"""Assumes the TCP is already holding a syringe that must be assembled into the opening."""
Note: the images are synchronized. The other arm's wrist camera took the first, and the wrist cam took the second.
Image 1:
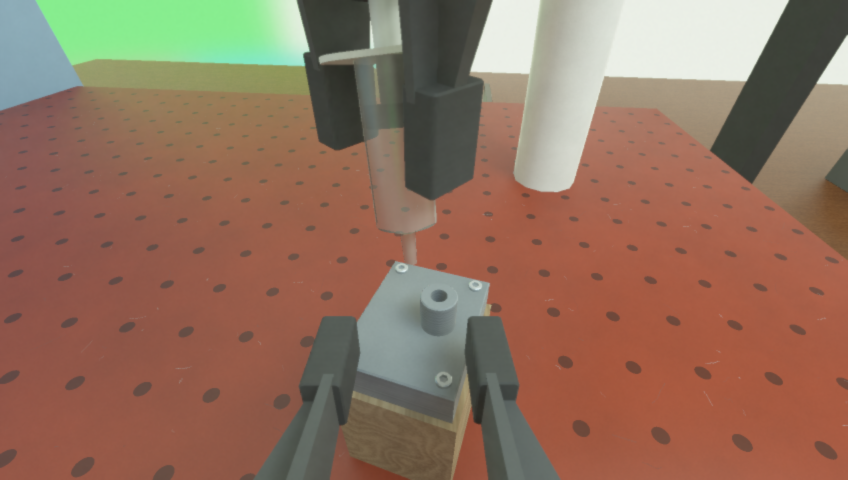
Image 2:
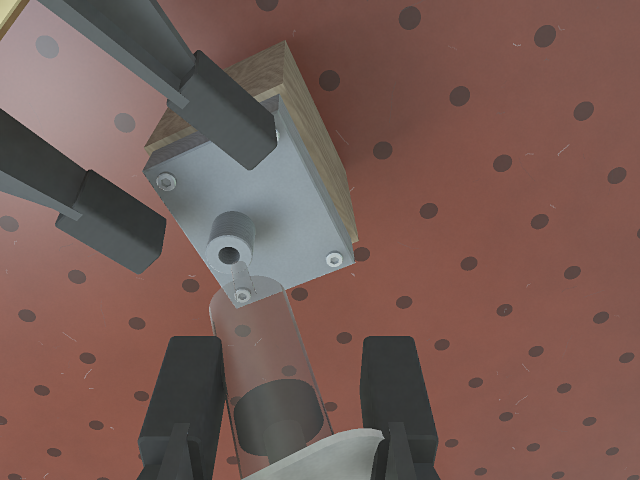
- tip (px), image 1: (410, 262)
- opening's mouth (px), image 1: (439, 295)
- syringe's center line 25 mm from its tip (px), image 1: (403, 188)
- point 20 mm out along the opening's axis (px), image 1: (440, 254)
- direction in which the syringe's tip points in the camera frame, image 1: [0.07, 0.92, 0.40]
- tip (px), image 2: (238, 266)
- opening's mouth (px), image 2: (229, 255)
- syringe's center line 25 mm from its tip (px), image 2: (257, 339)
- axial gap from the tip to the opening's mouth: 19 mm
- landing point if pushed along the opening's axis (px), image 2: (244, 229)
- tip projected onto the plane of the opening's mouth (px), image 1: (411, 302)

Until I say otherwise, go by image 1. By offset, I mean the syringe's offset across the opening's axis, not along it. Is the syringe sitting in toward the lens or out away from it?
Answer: in

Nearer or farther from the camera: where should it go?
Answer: farther

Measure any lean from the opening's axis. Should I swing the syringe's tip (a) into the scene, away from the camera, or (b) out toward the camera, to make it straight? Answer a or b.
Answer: a

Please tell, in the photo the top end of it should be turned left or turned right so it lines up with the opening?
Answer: right
